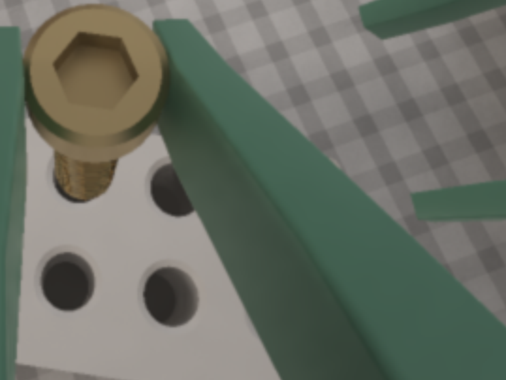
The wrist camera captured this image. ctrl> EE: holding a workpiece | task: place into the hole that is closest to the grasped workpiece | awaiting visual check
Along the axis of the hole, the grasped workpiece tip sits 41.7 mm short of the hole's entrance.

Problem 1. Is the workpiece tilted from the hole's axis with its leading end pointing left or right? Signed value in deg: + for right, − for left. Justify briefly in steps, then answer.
Leading end at (84, 169)
50 mm back along its center line: (89, 124)
If it were straight, that would be at (92, 130)
The difference has a component of 3.1 px left
At about 4.82 px/mm, that's 3.1 / 4.82 = 0.6 mm
Its top leans asin(0.6 / 50) = 1° that way, so its leading end points right
Answer: 1
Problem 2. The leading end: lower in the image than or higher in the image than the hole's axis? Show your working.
Leading end at (84, 169), hole at (78, 175)
Gap along the axis ≈ 41.7 mm
Pushed straight in, it lands at (80, 190)
Its miss has a component of 15.5 px down in the image
Scale that way ≈ 3.31 px/mm
Offset = 15.5 / 3.31 = 4.7 mm
Answer: Lower
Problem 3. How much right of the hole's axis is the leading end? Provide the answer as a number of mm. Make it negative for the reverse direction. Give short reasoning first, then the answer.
Leading end at (84, 169), hole at (78, 175)
Gap along the axis ≈ 41.7 mm
Pushed straight in, it lands at (80, 190)
Its miss has a component of 1.2 px right
Scale that way ≈ 3.19 px/mm
Offset = 1.2 / 3.19 = 0.4 mm
Answer: 0.4
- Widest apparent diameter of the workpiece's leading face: 56 px
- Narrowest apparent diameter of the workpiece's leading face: 54 px
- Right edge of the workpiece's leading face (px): (112, 169)
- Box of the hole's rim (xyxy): [52, 149, 104, 202]
